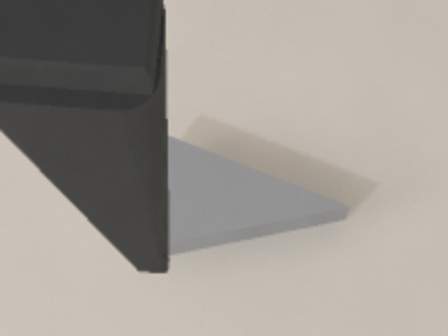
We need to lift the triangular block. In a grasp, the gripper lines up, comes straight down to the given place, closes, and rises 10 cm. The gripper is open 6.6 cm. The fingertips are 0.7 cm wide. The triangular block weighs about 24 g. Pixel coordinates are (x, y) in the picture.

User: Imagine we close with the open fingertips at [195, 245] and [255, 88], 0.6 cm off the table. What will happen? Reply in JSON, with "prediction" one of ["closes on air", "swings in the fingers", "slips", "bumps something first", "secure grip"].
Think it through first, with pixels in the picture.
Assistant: Way in: a finger hits the triangular block at [194, 238].
Answer: {"prediction": "bumps something first"}
